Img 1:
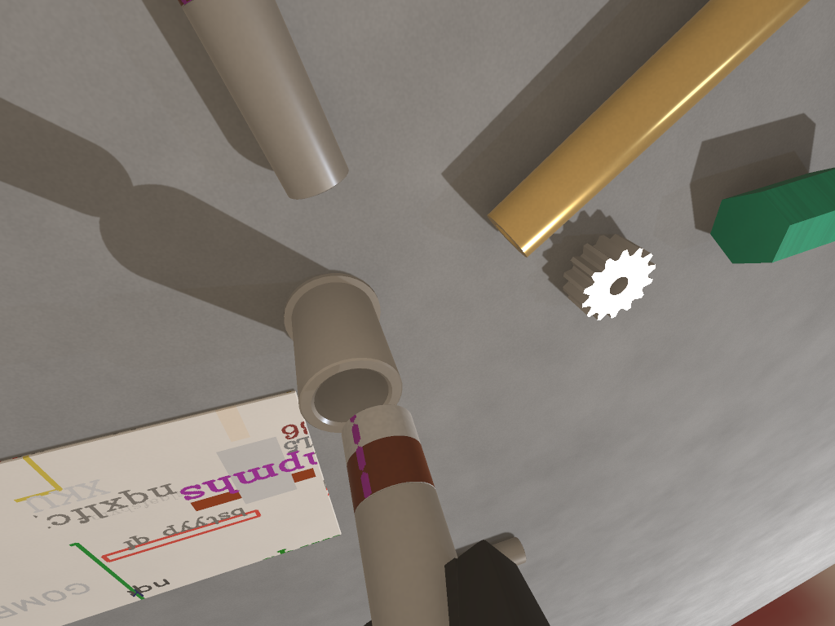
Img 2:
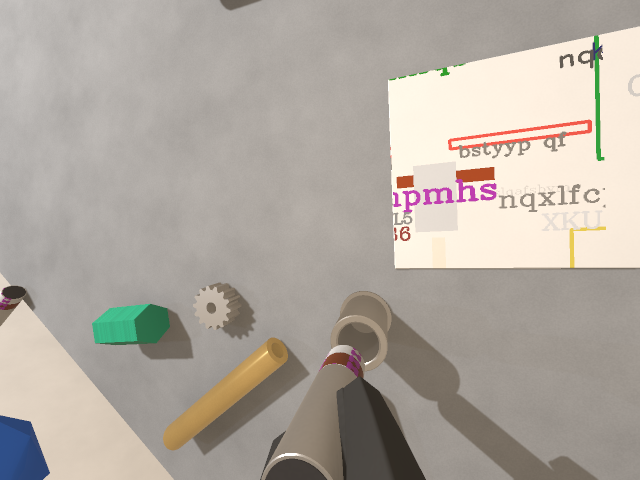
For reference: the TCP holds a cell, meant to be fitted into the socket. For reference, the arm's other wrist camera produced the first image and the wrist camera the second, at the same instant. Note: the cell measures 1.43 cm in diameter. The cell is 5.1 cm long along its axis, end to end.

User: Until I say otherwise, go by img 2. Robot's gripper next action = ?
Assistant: Swing the cell's back end 5° to the far side, pivoting on its tip. Shift the cell 2.4 mm right and 3.7 mm to the near side. Then push it straight in.
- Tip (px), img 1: (377, 425)
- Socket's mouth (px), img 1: (352, 398)
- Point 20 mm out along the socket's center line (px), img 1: (371, 477)
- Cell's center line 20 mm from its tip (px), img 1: (402, 528)
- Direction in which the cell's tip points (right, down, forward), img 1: [-0.28, -0.63, 0.72]
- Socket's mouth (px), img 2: (357, 343)
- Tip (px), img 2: (345, 364)
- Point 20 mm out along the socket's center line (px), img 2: (350, 371)
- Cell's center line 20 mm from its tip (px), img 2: (334, 395)
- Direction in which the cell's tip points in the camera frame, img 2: [0.25, 0.06, 0.97]
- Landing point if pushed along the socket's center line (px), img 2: (349, 349)
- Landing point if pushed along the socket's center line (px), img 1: (366, 386)
